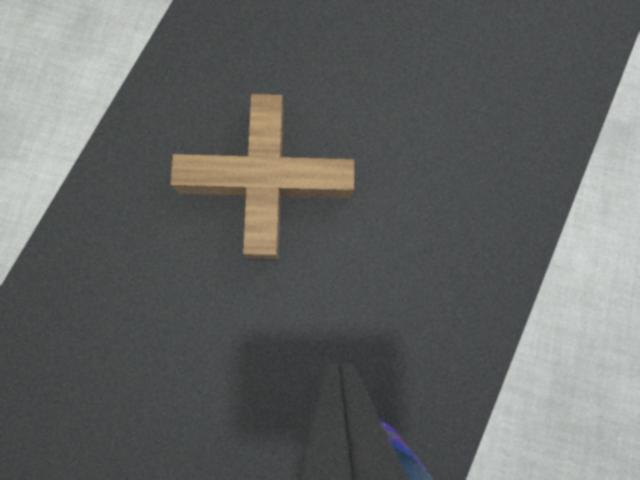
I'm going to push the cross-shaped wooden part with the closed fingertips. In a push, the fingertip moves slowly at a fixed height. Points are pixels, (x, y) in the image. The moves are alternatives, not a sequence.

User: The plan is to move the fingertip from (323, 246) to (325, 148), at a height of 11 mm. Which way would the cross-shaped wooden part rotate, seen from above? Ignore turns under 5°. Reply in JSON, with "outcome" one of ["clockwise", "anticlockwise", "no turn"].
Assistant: {"outcome": "anticlockwise"}

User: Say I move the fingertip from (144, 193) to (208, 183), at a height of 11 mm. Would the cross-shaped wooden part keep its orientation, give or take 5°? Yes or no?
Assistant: Yes

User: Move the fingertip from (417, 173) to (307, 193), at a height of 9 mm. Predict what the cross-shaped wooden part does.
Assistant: It slides, and turns clockwise by about 15° (seen from above).

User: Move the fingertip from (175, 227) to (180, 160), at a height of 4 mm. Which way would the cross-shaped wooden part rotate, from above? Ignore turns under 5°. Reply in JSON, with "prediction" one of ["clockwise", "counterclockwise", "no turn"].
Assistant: {"prediction": "clockwise"}

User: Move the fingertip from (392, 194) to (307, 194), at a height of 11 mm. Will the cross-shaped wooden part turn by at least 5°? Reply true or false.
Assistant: true

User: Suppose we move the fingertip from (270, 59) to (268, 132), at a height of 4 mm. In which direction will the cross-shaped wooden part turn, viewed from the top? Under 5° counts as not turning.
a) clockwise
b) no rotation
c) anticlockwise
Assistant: b

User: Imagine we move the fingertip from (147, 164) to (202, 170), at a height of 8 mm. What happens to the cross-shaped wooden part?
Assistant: It slides along with almost no turn.

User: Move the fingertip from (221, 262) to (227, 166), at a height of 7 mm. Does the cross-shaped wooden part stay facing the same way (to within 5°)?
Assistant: No.

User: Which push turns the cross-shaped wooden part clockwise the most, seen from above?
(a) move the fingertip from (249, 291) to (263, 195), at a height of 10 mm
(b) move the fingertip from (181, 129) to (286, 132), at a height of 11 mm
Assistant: (b)

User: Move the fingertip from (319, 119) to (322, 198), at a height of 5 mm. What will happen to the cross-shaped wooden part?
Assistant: It slides, and turns clockwise by about 30° (seen from above).
